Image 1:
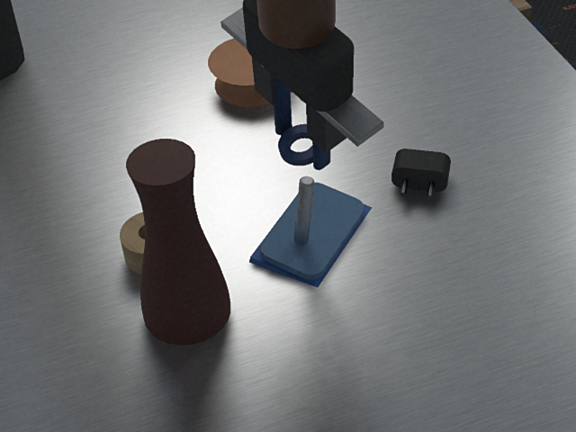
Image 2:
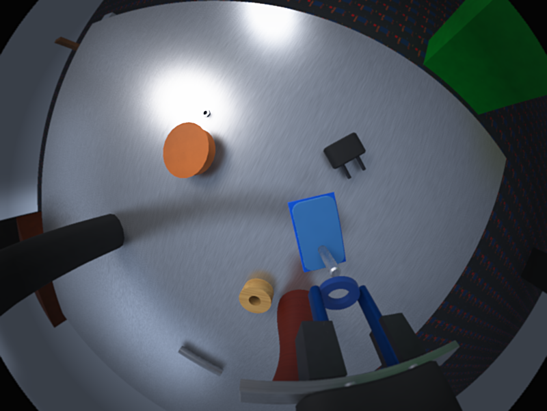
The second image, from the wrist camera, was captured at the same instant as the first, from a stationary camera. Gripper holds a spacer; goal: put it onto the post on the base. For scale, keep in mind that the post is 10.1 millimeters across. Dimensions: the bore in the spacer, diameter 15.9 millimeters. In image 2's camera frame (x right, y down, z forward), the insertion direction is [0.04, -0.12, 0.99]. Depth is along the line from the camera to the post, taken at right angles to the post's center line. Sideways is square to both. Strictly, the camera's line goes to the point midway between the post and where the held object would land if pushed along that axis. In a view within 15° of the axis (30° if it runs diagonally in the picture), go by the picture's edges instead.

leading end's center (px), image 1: [302, 148]
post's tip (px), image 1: [307, 180]
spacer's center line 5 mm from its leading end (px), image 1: [301, 142]
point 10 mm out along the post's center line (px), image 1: [308, 169]
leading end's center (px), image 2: [338, 291]
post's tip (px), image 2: [335, 273]
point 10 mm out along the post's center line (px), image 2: [339, 278]
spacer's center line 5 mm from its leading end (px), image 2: [338, 296]
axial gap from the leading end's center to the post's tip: 26.3 mm
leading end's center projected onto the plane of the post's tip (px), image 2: [330, 274]
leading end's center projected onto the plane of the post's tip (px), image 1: [300, 177]
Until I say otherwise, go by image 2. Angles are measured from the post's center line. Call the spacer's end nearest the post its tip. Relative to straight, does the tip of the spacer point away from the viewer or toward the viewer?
toward
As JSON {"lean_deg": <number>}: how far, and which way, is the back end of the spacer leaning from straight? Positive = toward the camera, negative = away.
{"lean_deg": -8}
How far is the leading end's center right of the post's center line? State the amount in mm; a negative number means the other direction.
-4.9
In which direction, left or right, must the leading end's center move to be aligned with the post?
right
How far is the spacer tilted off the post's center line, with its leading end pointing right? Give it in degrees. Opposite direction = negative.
13
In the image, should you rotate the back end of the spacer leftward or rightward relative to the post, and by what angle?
Rightward, 13°
